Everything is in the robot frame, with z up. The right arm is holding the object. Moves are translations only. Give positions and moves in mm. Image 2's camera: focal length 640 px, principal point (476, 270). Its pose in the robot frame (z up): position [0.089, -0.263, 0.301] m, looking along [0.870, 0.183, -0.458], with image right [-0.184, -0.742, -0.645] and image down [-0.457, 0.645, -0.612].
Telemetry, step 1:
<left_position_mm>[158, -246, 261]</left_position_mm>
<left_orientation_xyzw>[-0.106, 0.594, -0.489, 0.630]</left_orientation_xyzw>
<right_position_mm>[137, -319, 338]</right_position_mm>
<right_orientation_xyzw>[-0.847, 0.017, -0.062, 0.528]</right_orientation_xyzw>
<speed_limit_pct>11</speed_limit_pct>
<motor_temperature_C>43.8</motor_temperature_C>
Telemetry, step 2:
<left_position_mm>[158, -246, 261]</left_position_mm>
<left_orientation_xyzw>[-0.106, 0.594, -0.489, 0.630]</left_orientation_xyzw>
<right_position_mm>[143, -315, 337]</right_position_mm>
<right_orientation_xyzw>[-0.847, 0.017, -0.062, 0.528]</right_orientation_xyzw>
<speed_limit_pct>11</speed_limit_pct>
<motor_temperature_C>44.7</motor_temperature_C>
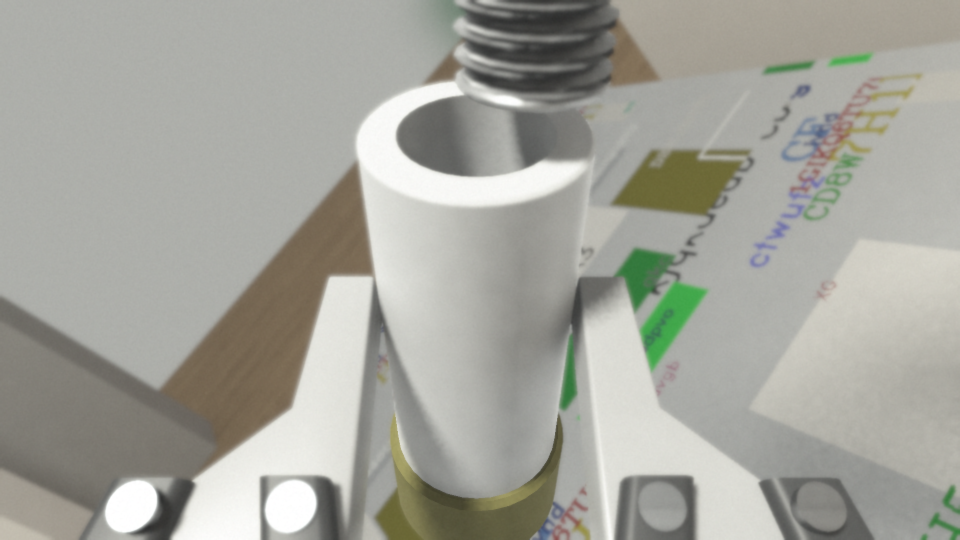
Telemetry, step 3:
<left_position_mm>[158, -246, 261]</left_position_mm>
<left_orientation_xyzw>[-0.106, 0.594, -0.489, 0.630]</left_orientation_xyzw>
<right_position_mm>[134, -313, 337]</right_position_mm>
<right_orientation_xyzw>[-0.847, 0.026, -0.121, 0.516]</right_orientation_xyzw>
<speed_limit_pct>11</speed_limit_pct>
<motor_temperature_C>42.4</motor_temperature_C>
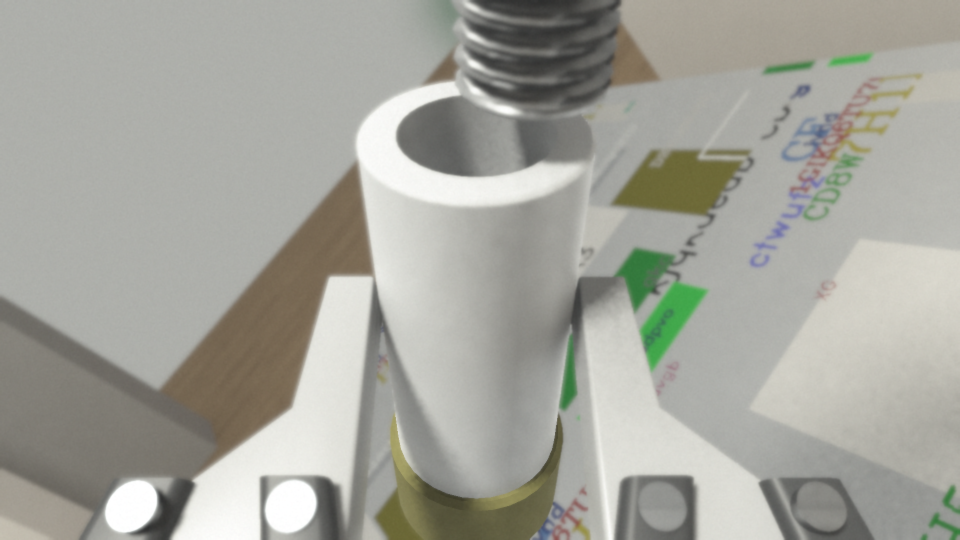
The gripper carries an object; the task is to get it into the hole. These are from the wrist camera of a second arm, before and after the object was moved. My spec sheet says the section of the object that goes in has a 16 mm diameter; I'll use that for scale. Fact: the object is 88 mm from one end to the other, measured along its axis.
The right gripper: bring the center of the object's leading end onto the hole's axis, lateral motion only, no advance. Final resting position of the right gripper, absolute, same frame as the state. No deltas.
[135, -309, 341]

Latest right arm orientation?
[-0.847, 0.026, -0.121, 0.516]

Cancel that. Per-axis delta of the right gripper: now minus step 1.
[-3, 6, -1]
